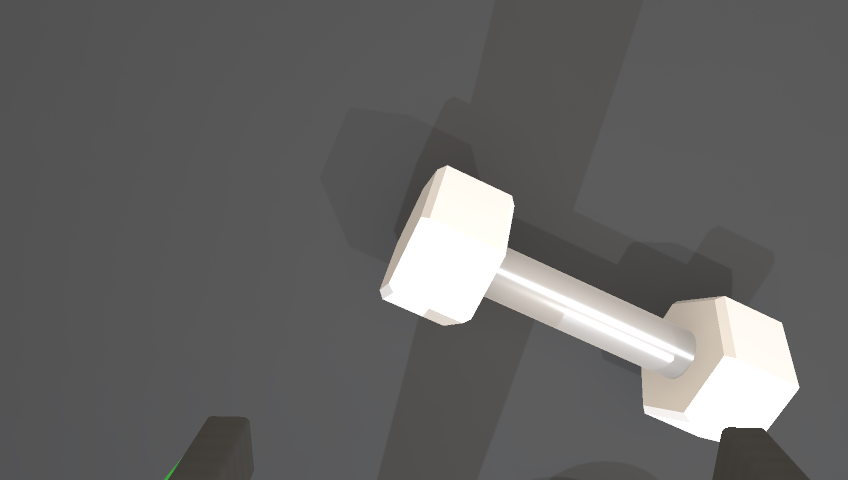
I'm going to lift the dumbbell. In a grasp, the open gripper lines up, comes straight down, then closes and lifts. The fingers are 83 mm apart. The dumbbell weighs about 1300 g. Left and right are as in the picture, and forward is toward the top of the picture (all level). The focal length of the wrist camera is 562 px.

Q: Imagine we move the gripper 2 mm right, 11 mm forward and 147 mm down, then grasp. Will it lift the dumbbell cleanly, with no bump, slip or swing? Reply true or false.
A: false
